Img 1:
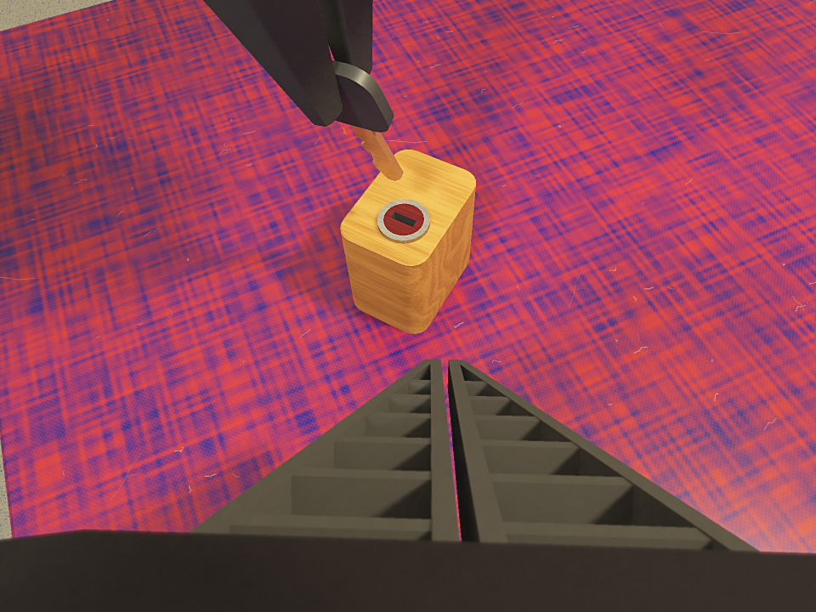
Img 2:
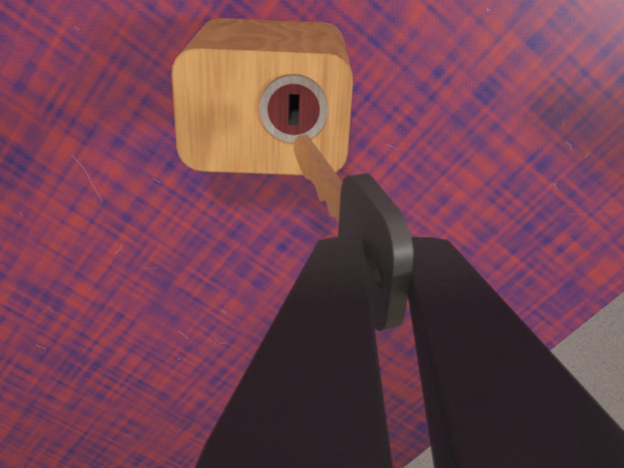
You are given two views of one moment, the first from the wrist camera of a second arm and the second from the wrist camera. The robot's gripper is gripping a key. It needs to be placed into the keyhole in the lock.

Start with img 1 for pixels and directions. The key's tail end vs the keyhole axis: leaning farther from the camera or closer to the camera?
closer

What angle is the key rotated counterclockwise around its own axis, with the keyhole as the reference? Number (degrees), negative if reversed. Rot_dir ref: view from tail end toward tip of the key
2
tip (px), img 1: [393, 176]
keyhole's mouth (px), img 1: [403, 219]
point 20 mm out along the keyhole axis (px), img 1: [401, 180]
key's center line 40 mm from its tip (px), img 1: [349, 105]
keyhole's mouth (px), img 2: [293, 109]
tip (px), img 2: [298, 145]
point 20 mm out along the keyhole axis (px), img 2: [291, 134]
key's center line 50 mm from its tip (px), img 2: [382, 267]
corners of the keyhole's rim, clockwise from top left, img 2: [288, 93], [299, 94], [298, 125], [288, 125]
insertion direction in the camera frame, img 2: [0.00, -0.48, 0.88]
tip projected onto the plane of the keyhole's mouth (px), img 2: [299, 117]
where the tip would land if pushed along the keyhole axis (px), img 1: [396, 220]

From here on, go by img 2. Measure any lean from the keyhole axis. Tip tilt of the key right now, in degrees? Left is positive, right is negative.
+19°

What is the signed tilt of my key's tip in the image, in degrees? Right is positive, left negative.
-19°

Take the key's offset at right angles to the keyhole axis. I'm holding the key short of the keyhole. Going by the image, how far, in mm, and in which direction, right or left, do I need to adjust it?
1.8 mm, left

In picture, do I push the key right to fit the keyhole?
No
